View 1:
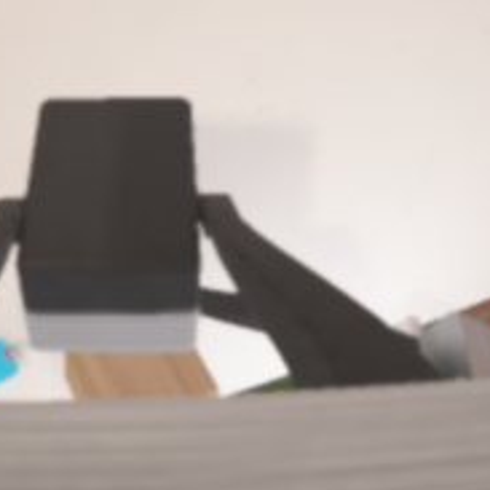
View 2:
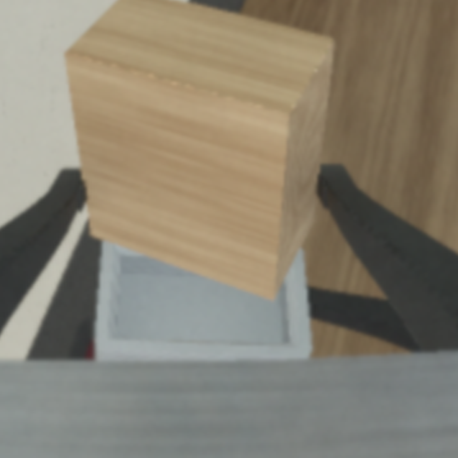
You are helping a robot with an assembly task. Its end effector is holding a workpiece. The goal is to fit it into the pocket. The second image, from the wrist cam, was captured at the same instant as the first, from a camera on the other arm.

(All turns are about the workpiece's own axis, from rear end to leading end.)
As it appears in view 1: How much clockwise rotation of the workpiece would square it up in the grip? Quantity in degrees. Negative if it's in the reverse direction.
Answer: 26
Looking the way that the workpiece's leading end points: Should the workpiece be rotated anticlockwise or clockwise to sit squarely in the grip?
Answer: Anticlockwise
